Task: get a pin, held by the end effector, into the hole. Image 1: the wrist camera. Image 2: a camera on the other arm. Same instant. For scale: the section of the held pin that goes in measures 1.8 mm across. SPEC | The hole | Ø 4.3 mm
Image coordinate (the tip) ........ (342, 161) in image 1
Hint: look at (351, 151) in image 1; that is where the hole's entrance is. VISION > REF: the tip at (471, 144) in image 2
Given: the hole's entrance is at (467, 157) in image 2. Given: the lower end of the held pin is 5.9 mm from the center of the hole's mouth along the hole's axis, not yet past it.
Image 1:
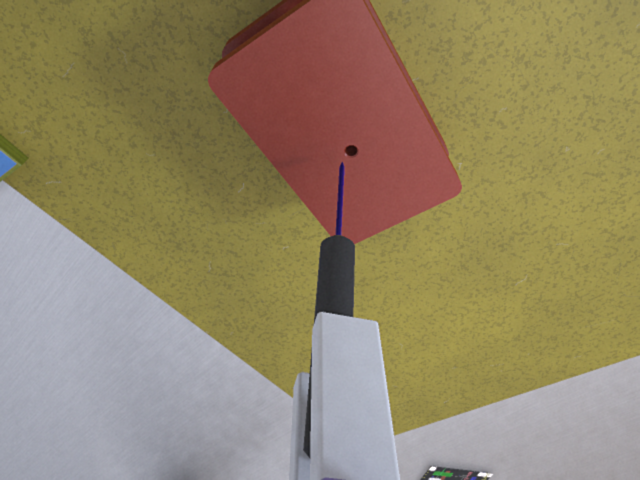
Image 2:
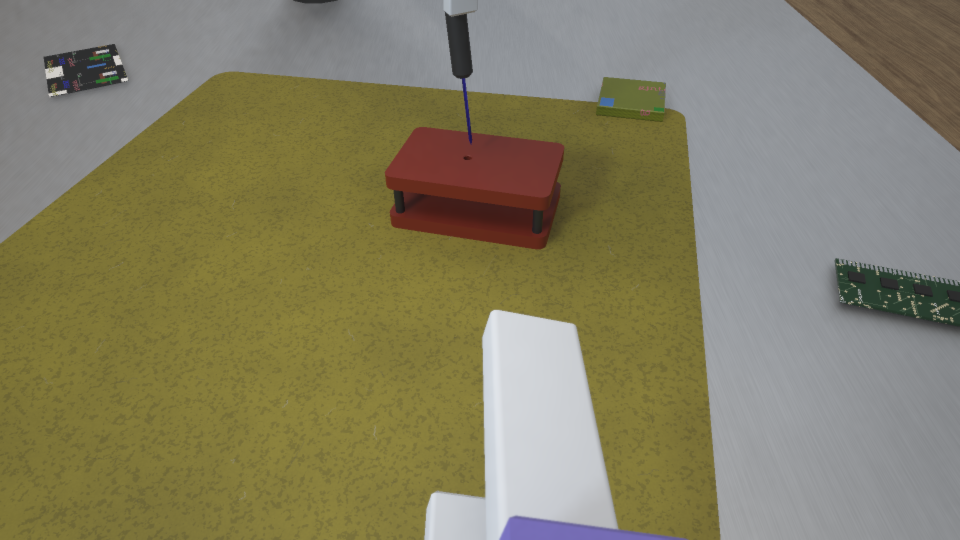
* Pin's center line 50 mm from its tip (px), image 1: (335, 284)
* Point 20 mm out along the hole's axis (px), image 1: (353, 182)
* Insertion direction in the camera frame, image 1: [0.01, -0.63, 0.77]
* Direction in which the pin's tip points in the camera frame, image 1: [0.06, -0.77, 0.63]
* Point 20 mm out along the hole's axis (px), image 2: (466, 122)
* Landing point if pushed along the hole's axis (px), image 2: (471, 154)
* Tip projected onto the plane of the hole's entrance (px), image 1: (341, 153)
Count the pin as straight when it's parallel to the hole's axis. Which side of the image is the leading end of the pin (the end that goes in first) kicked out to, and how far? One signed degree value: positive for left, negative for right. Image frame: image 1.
-3.9°
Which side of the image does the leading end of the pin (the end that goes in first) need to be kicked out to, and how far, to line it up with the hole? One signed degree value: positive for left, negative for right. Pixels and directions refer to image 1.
3.9°
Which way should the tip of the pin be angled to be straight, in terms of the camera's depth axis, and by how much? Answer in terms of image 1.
Away from the camera, 11.2°
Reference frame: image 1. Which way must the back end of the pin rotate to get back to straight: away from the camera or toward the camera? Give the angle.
Toward the camera, 11.2°
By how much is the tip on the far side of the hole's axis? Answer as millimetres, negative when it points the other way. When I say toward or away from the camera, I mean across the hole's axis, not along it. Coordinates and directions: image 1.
0
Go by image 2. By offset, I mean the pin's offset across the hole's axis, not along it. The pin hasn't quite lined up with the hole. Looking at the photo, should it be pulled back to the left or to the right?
It should be pulled back to the left.
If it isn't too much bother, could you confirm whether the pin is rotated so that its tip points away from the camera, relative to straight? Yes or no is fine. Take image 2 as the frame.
No
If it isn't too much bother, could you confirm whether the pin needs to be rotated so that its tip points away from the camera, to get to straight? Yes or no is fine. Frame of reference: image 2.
Yes
